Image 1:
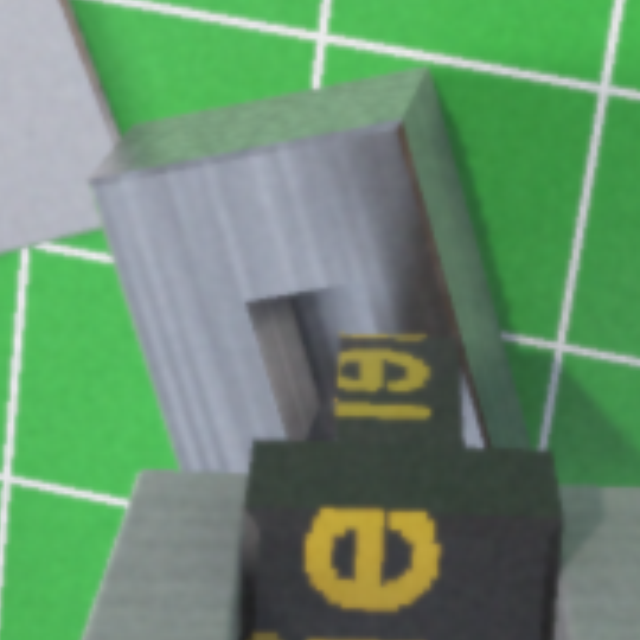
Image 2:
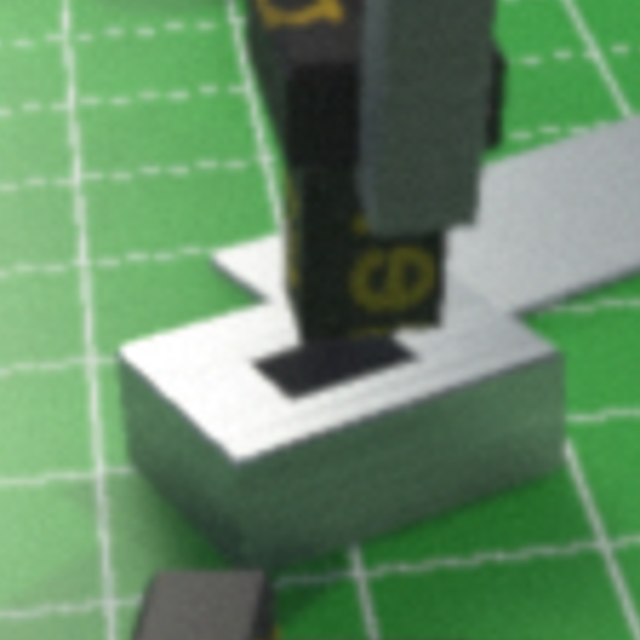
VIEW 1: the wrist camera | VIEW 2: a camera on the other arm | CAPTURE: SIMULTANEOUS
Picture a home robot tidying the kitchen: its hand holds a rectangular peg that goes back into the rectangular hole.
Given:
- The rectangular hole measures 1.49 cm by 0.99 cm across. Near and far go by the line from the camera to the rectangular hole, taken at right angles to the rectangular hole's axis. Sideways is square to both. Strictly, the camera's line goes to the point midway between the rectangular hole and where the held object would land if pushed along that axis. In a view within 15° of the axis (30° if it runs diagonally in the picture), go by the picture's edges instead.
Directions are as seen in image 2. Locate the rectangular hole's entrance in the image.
(333, 360)
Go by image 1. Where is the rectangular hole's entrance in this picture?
(327, 374)
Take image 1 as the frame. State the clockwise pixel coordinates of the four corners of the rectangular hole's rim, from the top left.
(244, 301), (361, 281), (408, 446), (294, 464)
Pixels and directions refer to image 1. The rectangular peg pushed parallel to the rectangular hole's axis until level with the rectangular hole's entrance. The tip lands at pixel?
(412, 364)
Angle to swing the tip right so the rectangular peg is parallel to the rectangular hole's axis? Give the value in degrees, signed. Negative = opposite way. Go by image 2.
5
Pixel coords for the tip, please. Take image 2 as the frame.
(361, 312)
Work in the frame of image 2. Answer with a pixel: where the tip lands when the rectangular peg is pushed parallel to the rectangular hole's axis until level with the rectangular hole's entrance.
(366, 391)
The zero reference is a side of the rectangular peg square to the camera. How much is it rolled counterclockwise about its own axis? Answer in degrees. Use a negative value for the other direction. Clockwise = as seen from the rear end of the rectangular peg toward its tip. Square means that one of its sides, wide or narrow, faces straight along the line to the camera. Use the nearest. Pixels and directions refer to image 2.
13
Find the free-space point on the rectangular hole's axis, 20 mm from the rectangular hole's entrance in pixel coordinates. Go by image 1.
(269, 501)
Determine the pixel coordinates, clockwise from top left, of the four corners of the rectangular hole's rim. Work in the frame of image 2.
(244, 361), (373, 320), (423, 359), (291, 402)
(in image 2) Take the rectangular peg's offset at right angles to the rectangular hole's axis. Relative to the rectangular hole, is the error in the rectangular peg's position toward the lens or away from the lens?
Toward the lens
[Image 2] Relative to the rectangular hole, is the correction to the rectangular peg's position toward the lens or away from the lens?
Away from the lens
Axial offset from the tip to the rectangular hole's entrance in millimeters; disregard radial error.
8.6 mm
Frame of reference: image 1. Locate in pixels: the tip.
(393, 414)
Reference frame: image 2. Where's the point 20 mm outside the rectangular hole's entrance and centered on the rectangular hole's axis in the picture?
(321, 176)
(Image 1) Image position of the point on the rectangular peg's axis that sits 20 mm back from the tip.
(395, 547)
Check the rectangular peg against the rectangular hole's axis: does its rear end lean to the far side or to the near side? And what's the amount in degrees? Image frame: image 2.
10 degrees to the near side
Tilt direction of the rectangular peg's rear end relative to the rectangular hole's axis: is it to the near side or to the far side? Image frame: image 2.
Near side
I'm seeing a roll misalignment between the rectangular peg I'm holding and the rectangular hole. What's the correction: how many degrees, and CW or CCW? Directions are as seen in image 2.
18° CCW
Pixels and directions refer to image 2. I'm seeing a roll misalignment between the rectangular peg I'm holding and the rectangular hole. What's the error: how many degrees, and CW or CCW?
18° CW
